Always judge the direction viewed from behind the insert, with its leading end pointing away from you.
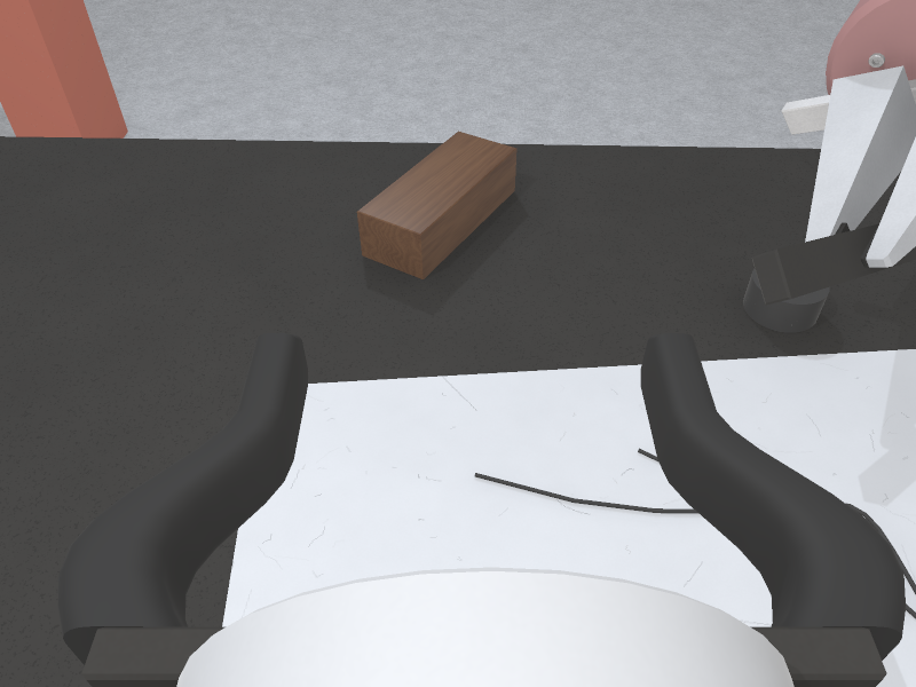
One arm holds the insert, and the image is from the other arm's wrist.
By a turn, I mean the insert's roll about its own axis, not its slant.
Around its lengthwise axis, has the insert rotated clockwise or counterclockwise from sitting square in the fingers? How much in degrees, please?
clockwise, 15 degrees
